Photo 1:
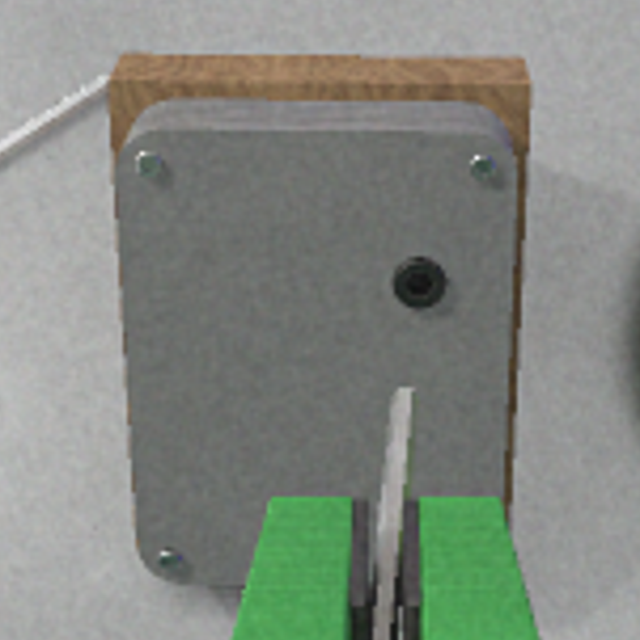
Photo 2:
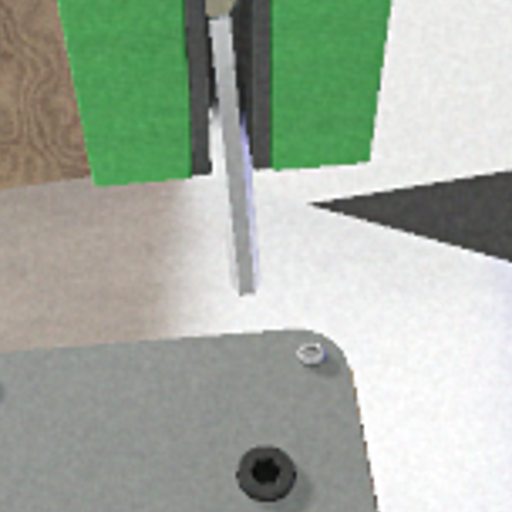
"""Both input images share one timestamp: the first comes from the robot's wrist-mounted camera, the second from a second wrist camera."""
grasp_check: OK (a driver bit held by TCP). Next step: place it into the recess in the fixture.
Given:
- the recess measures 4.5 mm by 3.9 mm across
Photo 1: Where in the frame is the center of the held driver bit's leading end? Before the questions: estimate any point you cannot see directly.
(405,396)
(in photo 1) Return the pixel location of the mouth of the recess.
(419,285)
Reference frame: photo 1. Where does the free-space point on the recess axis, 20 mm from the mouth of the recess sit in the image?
(421,337)
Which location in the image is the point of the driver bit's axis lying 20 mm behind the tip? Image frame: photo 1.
(397,485)
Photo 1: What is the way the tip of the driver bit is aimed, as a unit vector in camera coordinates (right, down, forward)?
[0.06, -0.55, 0.83]
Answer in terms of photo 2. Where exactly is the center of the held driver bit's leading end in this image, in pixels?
(246,284)
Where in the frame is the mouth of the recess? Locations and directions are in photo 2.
(266,470)
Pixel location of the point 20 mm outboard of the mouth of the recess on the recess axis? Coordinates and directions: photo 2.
(267,396)
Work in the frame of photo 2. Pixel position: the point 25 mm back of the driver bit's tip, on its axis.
(234,172)
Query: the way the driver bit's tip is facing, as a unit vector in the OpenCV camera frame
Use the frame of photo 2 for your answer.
[0.11, 0.56, 0.82]
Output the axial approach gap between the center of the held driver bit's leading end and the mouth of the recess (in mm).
43.2 mm
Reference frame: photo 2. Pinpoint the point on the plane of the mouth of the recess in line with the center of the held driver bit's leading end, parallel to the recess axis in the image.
(246,462)
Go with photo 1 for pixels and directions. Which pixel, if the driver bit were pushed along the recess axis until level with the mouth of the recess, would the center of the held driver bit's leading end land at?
(403,276)
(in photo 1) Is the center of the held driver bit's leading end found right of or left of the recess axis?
left
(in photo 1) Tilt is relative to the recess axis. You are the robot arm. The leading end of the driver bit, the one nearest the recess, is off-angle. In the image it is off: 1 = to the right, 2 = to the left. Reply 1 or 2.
1
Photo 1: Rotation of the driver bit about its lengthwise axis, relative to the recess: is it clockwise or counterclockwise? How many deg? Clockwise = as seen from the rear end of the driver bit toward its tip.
Can't tell exactly from this view: somewhere between 28° clockwise and 6° counterclockwise. I'd look again from closer, or from another side.
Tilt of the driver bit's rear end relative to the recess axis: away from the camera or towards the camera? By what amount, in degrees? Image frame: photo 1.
away, 8°
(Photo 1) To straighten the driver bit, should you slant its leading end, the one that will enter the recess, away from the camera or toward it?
away
